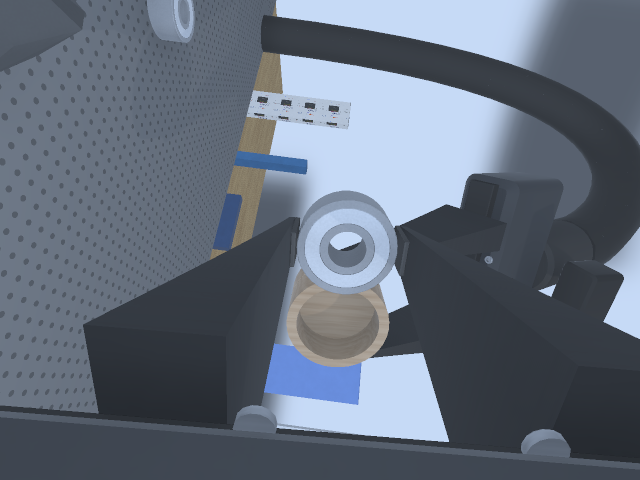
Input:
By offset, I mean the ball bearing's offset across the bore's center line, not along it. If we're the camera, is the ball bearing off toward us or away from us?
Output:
toward us
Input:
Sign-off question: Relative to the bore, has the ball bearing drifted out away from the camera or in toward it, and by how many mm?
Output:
In toward the camera, 46.4 mm
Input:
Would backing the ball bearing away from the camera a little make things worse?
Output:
No
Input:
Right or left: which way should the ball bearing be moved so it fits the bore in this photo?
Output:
left
